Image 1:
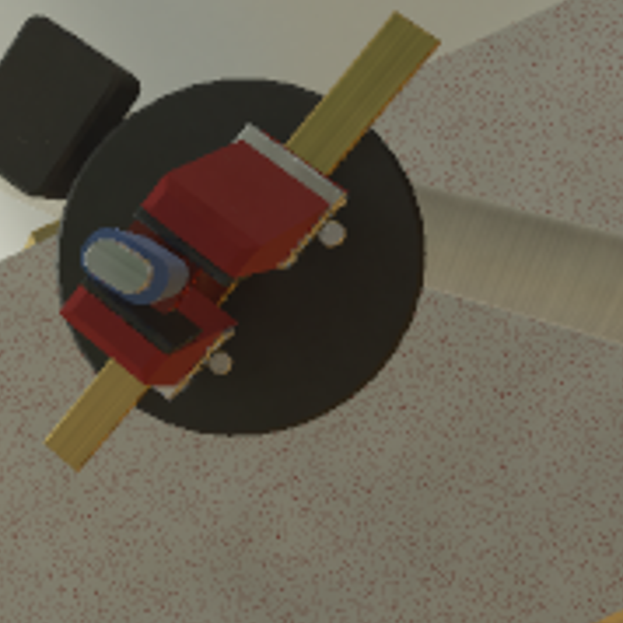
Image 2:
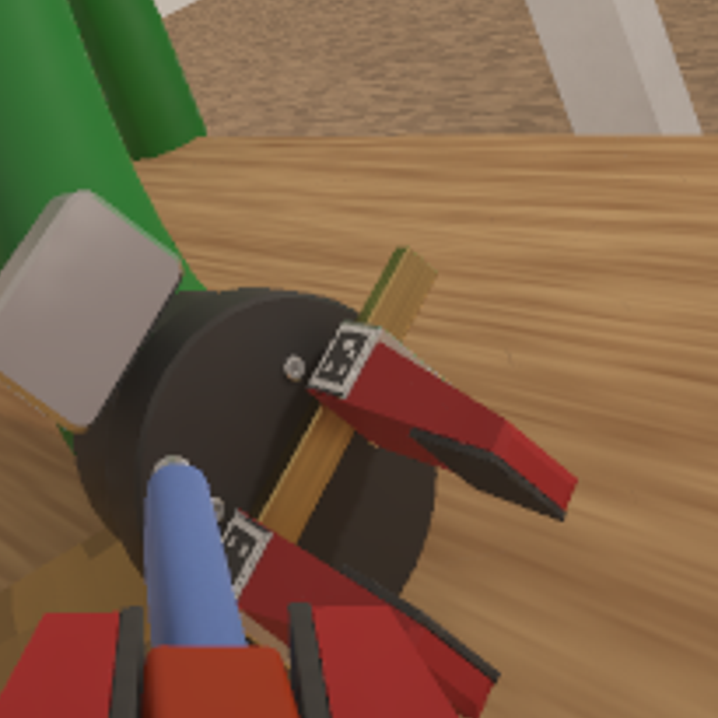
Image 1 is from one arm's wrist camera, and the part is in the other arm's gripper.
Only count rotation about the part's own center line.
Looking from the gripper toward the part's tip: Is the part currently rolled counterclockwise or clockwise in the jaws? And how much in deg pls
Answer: Clockwise, 5.3°
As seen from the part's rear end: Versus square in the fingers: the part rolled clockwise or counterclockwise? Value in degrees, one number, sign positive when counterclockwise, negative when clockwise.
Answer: -5.3
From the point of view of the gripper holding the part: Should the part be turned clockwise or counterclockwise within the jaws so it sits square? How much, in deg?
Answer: Counterclockwise, 5.3°
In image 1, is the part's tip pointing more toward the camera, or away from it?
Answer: Toward
